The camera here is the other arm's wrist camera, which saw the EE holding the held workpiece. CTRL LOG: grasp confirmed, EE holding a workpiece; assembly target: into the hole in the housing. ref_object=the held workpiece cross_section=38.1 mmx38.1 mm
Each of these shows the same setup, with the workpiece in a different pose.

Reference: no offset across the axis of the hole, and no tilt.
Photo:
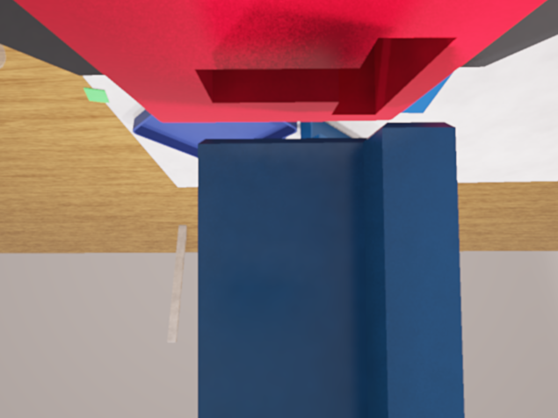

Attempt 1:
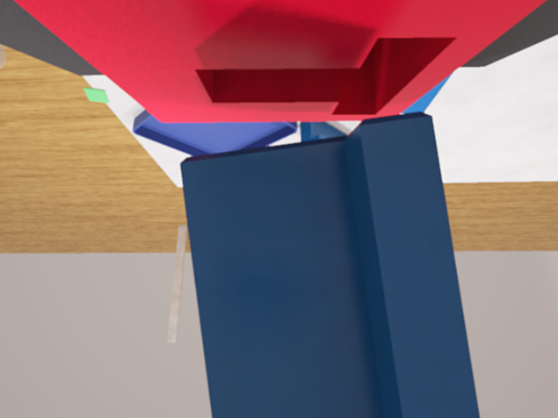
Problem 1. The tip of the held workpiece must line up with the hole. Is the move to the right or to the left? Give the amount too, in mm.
right, 3.3 mm

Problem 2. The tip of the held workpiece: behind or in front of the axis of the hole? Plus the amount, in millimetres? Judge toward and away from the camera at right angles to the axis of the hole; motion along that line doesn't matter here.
in front, 0.4 mm

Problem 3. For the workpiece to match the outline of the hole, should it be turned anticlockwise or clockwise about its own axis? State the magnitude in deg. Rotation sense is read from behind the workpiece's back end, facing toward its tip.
0.0°

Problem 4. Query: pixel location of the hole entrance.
(305, 87)

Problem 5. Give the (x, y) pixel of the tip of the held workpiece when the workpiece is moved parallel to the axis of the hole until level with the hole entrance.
(288, 87)

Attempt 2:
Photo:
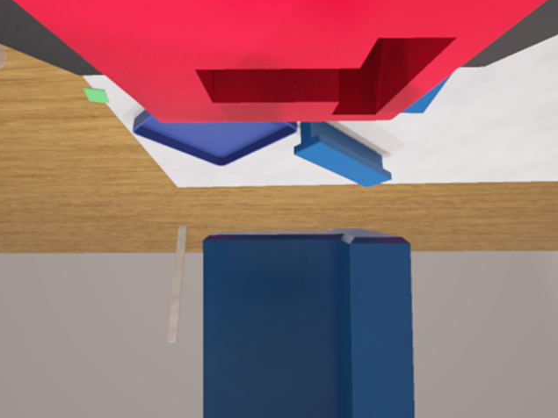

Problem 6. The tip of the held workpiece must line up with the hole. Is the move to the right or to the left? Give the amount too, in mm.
right, 2.4 mm

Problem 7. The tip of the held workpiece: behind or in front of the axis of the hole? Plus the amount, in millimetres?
behind, 12.3 mm

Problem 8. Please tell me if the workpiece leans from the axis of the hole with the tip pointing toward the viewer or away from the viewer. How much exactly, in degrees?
0.0°

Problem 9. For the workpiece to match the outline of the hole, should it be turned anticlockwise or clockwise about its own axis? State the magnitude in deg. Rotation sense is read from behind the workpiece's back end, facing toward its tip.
clockwise, 2.3°

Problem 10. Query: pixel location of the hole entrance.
(305, 87)

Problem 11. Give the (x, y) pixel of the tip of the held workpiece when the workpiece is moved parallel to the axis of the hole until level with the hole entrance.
(293, 107)

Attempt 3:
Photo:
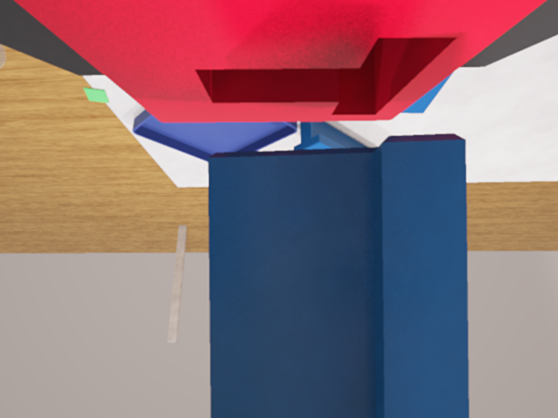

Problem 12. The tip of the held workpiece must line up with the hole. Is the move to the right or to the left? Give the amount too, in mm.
left, 2.7 mm

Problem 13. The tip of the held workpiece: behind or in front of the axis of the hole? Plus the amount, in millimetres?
in front, 1.0 mm

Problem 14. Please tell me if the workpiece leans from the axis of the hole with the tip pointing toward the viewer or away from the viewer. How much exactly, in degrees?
toward, 2.2°

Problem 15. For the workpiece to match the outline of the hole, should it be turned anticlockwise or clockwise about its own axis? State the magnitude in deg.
clockwise, 10.1°

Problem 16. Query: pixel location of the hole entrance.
(305, 87)

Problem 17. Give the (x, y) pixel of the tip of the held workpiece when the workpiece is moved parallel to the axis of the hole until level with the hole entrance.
(319, 85)

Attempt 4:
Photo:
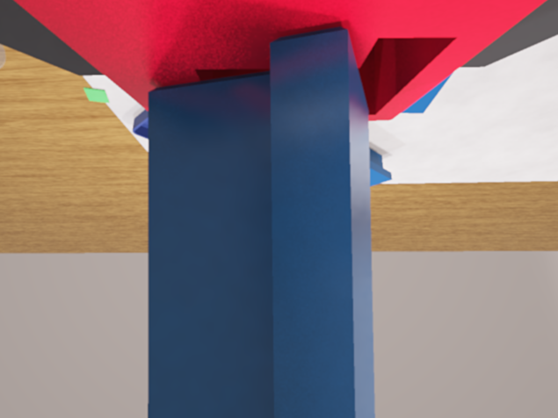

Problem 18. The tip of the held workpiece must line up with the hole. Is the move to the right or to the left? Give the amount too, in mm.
right, 8.7 mm

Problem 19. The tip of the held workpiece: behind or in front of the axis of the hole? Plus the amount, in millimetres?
in front, 0.5 mm

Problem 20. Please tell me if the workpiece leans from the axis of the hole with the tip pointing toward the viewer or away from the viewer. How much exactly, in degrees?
toward, 0.2°

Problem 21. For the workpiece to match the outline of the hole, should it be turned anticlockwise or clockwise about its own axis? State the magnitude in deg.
clockwise, 19.1°

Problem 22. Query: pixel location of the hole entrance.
(305, 87)

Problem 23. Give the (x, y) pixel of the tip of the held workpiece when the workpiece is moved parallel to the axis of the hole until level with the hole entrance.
(259, 87)

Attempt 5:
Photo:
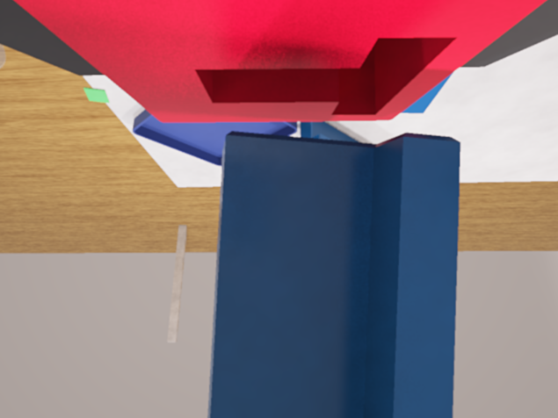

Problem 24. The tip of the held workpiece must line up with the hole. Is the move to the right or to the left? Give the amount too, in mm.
left, 2.1 mm

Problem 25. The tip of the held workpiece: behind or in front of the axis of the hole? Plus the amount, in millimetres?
behind, 5.9 mm

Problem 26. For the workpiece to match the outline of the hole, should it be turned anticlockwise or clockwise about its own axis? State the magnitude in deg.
anticlockwise, 9.7°

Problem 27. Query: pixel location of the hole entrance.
(305, 87)

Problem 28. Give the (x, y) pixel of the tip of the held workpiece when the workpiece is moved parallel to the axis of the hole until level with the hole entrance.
(315, 97)
